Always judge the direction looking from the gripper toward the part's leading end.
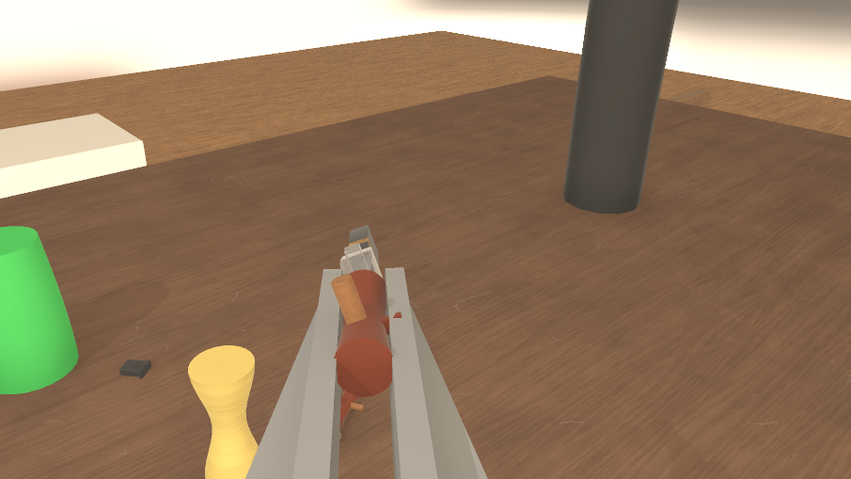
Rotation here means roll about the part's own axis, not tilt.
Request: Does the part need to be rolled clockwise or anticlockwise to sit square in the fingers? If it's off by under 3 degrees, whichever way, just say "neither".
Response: Clockwise
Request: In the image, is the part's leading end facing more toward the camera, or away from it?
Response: Away
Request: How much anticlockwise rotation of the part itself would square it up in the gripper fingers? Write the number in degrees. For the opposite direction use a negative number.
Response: -19
